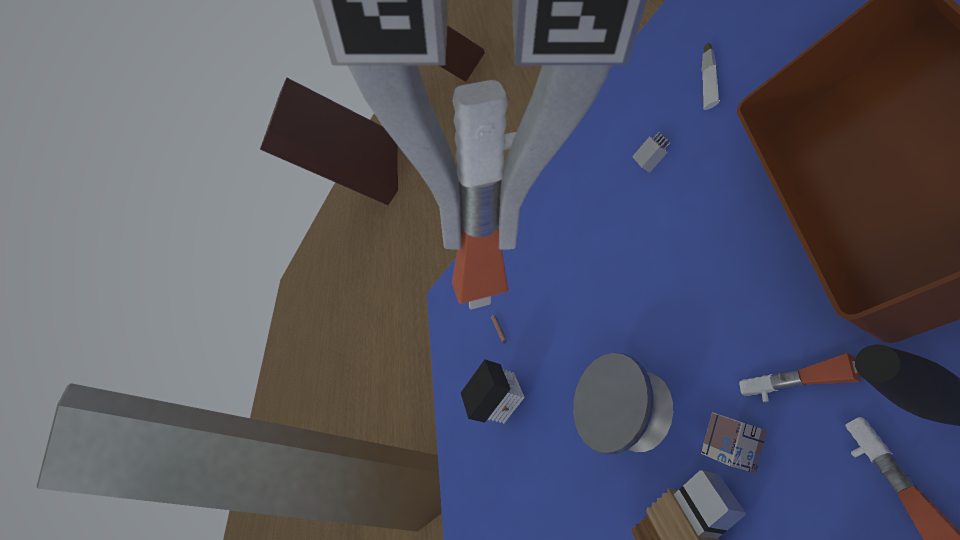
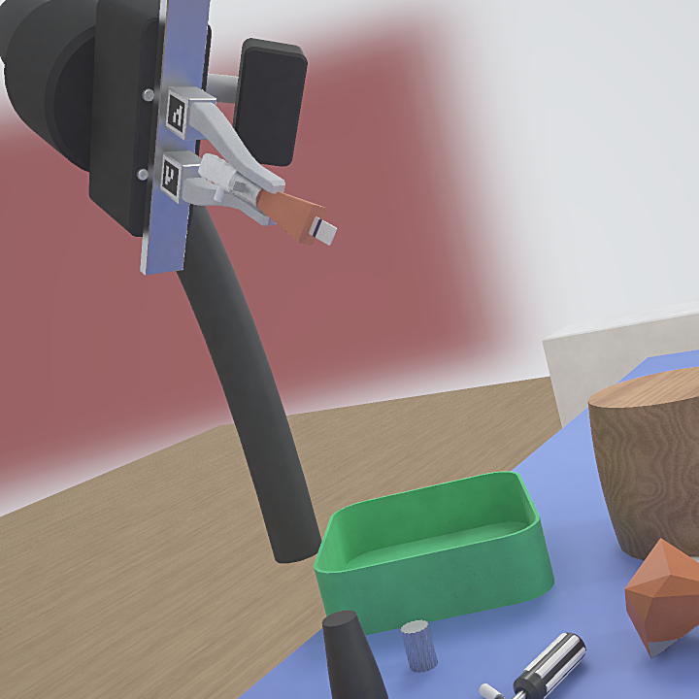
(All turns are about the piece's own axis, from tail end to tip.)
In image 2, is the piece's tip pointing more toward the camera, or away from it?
Toward

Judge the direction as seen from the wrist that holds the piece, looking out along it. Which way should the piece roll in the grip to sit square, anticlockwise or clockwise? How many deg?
Clockwise, 17 degrees

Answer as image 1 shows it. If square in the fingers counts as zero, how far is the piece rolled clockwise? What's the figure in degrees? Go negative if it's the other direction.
-17
